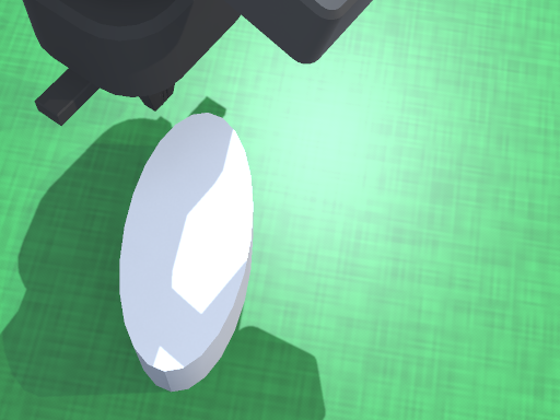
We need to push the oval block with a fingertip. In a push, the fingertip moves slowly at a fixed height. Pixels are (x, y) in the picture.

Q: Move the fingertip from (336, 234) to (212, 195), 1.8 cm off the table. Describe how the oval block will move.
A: It slides, and turns counterclockwise by about 25° (seen from above).
